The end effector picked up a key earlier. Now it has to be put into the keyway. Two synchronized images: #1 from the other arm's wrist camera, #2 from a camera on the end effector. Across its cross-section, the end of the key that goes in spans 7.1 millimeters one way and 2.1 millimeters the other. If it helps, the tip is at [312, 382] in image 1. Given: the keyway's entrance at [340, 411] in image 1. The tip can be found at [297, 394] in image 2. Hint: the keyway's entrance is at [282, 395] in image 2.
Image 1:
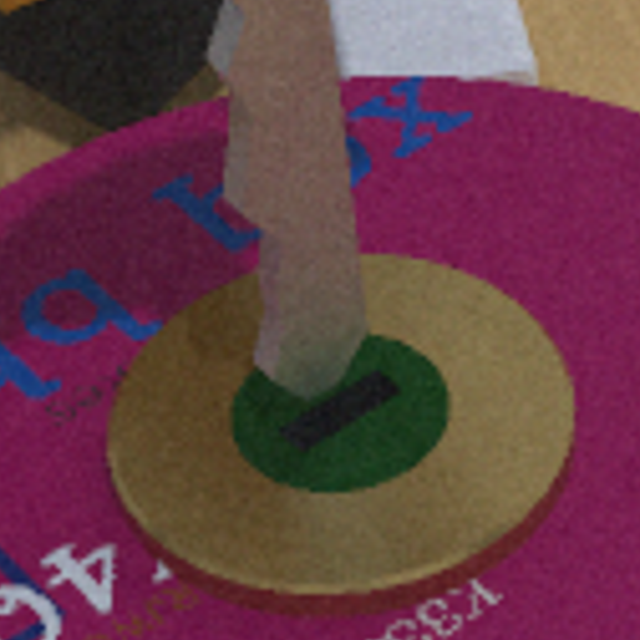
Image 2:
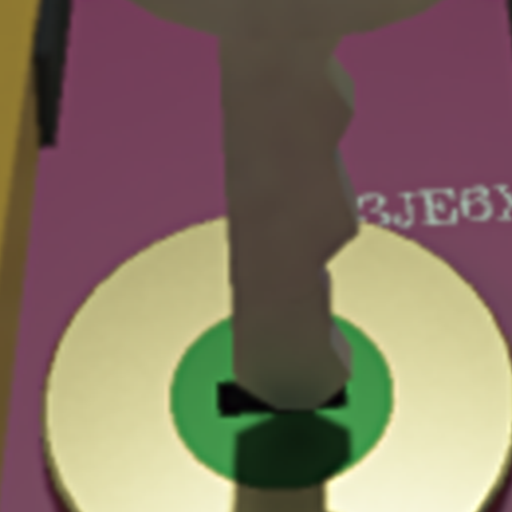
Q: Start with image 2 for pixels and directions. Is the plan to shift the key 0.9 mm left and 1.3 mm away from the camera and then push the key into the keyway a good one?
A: No. Roll the key 3 deg counterclockwise, as seen from its back end. Then make that move, and guide it straight in.
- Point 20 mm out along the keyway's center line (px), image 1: [307, 162]
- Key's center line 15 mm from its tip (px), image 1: [287, 196]
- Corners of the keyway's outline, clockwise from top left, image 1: [276, 430], [377, 369], [403, 391], [302, 454]
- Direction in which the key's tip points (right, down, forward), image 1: [0.03, 0.72, 0.70]
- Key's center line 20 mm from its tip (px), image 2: [293, 176]
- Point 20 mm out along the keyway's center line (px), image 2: [277, 180]
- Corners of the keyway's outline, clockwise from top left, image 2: [215, 382], [345, 372], [349, 408], [218, 418]
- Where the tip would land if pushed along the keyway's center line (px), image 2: [297, 413]
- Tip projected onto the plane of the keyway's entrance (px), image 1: [315, 405]
